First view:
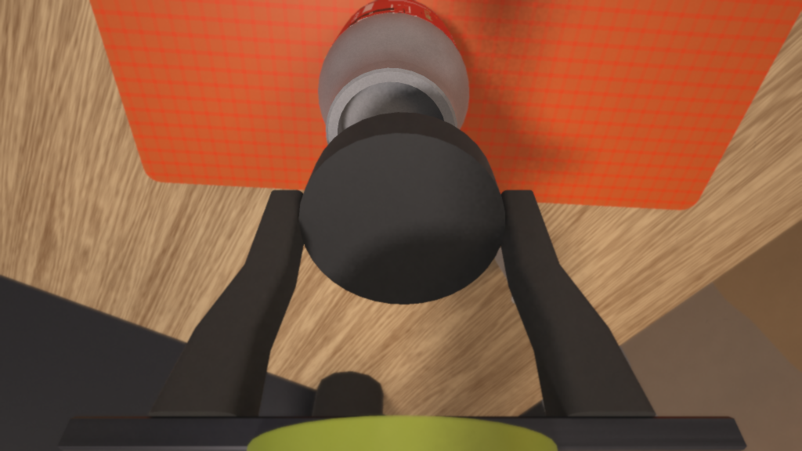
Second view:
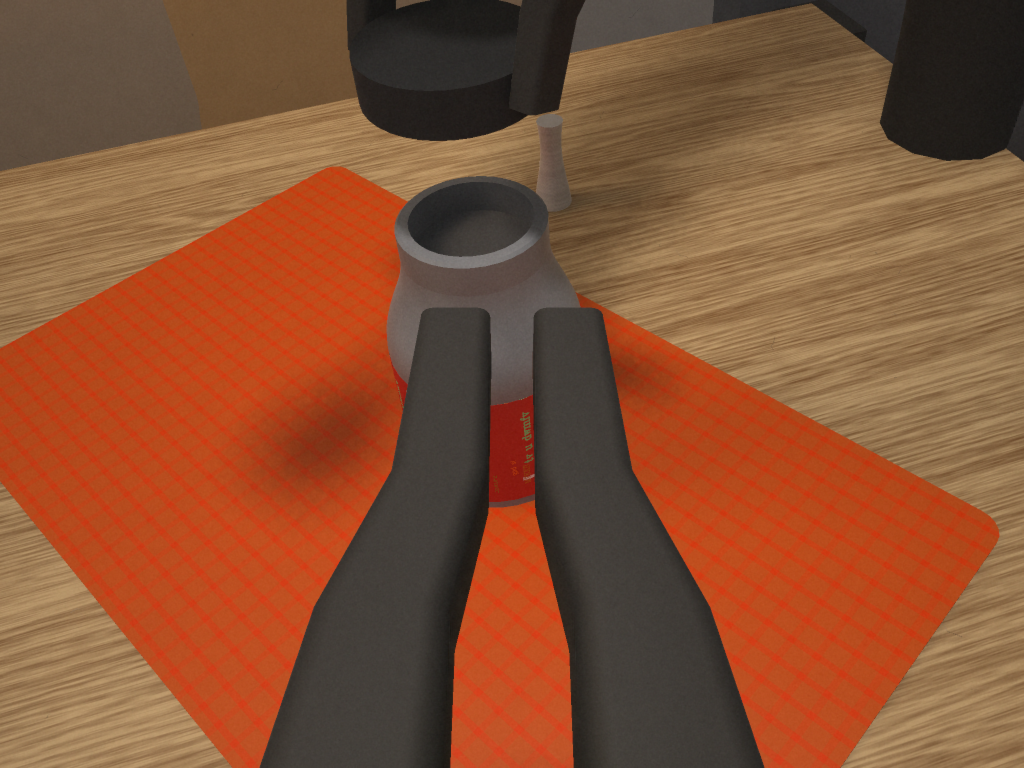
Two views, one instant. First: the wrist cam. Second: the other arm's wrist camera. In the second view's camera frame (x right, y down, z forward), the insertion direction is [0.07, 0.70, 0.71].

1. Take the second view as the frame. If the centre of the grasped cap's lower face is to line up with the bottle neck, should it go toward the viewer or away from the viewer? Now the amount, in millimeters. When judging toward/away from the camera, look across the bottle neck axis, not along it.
toward, 5.6 mm
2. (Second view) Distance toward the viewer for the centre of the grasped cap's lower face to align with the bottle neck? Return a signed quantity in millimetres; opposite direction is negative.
+5.6
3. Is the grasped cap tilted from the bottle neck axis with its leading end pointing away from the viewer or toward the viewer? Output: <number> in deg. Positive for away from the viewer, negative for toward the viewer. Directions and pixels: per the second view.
+1
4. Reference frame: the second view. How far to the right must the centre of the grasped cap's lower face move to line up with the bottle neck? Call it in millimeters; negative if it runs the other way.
+0.3
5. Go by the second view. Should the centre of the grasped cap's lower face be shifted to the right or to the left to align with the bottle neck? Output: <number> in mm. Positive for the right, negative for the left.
+0.3
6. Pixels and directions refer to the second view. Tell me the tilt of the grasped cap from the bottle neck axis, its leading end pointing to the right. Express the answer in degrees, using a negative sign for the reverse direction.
0
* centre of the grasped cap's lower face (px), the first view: (402, 202)
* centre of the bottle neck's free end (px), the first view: (391, 137)
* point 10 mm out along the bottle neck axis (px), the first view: (391, 147)
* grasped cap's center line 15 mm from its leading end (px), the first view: (401, 228)
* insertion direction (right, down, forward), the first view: [0.00, -0.57, 0.82]
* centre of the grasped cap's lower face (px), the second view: (453, 89)
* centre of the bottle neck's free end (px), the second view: (470, 217)
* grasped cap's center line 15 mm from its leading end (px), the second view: (447, 43)
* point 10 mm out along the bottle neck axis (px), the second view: (467, 192)
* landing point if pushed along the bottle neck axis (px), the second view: (468, 208)
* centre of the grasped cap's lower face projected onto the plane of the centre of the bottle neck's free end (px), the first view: (402, 145)
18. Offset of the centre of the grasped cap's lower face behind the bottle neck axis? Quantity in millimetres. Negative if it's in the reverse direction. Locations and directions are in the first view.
+3.5
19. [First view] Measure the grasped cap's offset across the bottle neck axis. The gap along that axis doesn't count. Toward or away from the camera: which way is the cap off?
Away from the camera
